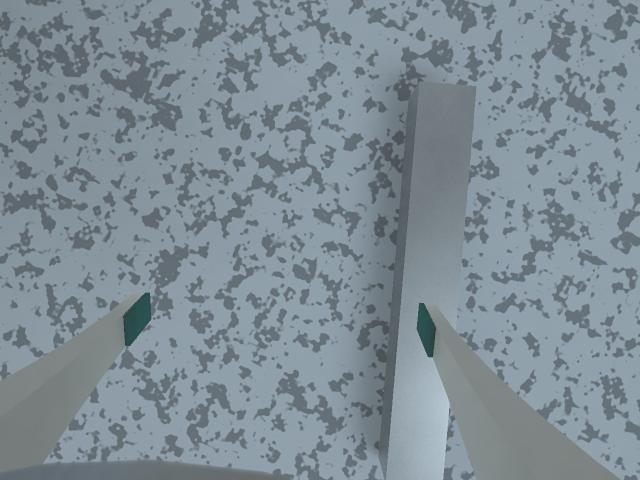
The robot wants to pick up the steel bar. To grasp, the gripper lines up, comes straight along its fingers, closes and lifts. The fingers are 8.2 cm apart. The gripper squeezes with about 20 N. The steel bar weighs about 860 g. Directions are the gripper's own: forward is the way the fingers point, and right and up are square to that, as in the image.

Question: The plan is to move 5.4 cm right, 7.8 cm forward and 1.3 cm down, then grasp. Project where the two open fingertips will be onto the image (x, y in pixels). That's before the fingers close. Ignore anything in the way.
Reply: [325, 271] and [502, 277]

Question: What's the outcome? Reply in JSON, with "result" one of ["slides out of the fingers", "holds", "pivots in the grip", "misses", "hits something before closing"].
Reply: {"result": "holds"}
